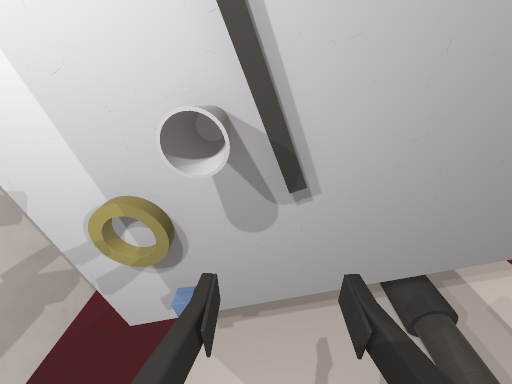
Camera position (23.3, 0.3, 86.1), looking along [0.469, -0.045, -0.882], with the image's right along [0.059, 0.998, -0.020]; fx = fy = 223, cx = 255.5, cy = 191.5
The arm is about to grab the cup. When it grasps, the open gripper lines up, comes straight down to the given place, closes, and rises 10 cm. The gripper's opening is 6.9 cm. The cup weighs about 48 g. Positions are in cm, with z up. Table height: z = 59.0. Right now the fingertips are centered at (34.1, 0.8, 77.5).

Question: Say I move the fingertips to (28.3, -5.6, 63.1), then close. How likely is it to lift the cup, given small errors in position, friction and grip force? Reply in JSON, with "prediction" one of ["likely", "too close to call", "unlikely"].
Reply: {"prediction": "too close to call"}
